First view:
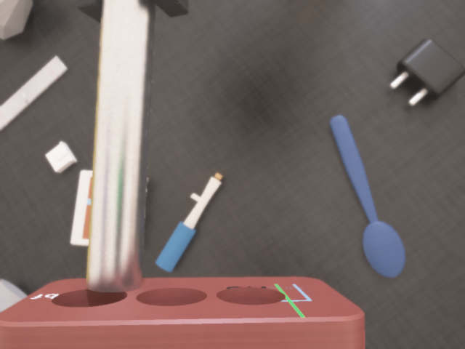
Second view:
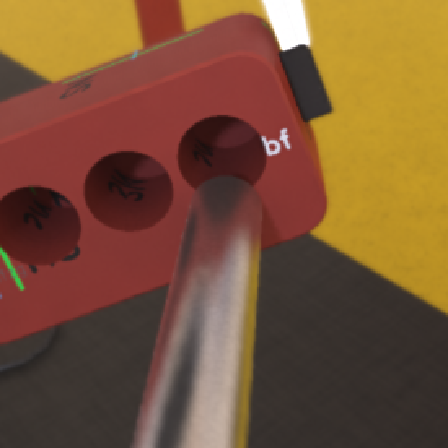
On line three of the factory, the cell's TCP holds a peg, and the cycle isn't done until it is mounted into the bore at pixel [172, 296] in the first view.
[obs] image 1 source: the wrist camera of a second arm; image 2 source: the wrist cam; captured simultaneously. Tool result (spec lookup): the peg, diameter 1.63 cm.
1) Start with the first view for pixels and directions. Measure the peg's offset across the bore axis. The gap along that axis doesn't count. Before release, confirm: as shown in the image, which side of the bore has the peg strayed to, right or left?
Left

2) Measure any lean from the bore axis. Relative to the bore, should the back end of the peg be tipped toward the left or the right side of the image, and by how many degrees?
Toward the left side, 2 degrees

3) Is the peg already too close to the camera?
No

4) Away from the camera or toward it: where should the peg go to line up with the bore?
Toward it
